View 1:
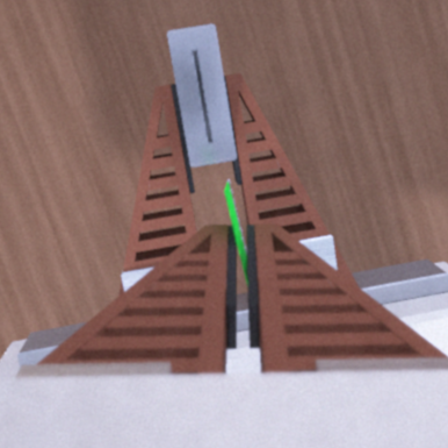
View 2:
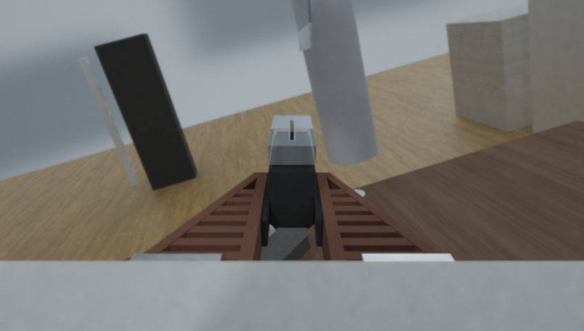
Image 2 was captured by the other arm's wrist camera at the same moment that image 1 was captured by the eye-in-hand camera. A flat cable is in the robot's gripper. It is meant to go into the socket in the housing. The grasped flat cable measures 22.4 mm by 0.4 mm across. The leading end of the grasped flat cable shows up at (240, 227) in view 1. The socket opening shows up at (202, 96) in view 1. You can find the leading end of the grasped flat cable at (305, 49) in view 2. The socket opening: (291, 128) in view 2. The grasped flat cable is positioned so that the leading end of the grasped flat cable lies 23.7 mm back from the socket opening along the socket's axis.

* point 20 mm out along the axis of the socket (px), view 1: (205, 97)
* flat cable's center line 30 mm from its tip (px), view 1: (240, 249)
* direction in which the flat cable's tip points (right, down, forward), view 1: [-0.01, -0.11, 0.99]
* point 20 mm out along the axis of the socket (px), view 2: (291, 56)
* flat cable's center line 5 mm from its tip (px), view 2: (303, 22)
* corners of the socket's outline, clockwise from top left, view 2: (290, 119), (293, 119), (294, 139), (289, 139)
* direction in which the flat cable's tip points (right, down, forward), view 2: [0.08, 0.96, 0.26]
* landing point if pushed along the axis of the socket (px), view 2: (303, 162)
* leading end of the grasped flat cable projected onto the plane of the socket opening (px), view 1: (232, 209)
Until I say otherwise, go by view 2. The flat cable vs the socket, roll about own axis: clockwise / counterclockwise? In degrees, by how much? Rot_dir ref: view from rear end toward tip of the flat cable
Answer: counterclockwise, 4°
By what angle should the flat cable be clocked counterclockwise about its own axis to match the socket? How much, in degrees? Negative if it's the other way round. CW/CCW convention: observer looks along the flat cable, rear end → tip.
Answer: -4
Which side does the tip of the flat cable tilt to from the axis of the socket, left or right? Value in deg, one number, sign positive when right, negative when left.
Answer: 4
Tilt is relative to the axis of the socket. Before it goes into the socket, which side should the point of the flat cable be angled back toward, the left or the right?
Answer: It should be angled back toward the left.
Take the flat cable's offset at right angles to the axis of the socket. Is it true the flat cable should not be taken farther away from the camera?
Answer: No
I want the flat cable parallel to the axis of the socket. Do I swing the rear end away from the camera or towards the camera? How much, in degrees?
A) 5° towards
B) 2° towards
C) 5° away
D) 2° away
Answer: A
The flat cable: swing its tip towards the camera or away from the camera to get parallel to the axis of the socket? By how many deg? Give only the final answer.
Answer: away, 5°
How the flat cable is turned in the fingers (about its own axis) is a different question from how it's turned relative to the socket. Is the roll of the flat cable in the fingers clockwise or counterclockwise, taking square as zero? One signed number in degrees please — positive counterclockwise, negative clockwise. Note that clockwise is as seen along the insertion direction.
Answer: 13
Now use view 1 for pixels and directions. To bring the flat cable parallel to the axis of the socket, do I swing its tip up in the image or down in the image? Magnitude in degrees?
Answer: up, 4°
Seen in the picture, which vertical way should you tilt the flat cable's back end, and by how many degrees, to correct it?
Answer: Down, 4°
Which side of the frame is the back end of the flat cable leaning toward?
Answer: Left
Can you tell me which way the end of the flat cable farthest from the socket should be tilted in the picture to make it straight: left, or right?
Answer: Right
